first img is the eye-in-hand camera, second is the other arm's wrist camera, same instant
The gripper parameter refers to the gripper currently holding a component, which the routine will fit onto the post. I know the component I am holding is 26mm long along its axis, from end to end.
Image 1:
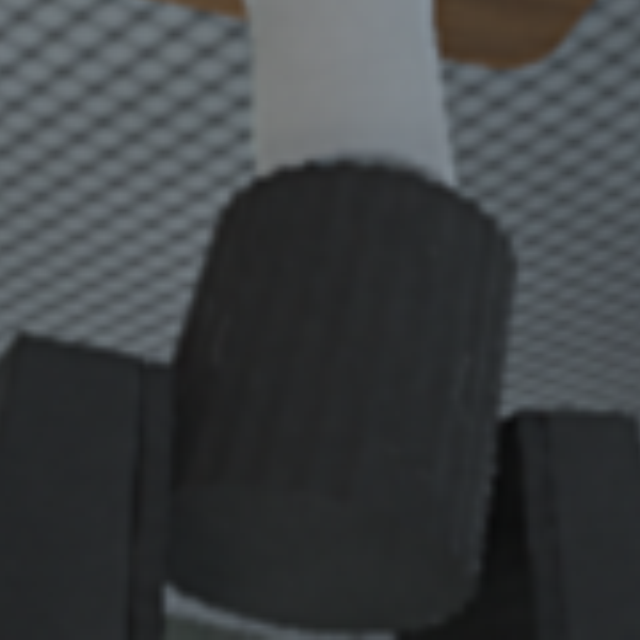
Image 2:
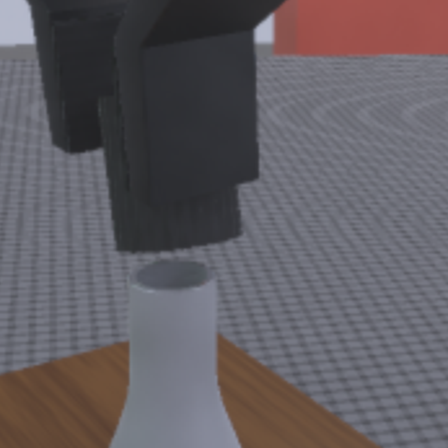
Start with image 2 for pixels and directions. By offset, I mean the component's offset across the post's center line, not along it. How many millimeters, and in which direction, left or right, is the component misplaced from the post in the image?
1.5 mm, right

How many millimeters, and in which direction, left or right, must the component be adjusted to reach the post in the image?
1.5 mm, left

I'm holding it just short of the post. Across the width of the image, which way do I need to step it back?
To the left.

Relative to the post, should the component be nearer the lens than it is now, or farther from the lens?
Nearer

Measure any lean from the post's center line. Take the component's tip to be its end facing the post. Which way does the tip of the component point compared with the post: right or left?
Right

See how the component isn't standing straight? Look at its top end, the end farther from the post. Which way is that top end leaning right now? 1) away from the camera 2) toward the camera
1

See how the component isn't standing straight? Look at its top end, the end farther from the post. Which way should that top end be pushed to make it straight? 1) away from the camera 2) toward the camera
2

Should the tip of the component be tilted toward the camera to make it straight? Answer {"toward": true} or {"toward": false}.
{"toward": false}
